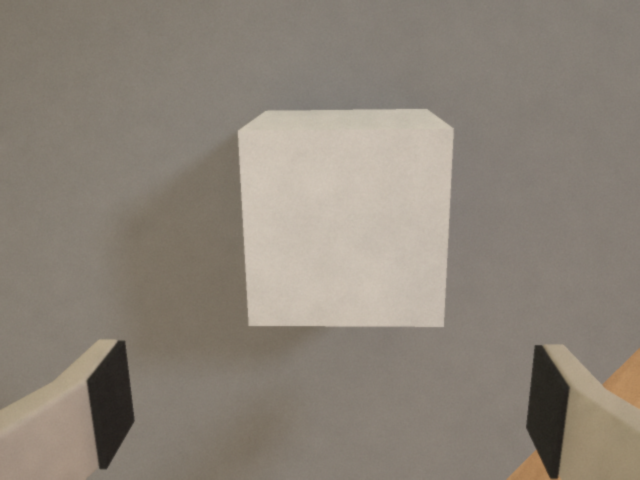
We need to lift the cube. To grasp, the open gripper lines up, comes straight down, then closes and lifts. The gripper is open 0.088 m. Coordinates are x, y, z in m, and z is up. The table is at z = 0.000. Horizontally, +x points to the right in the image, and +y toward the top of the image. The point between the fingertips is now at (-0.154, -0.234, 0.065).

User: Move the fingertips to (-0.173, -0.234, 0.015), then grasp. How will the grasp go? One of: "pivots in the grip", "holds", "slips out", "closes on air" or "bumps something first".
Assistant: bumps something first
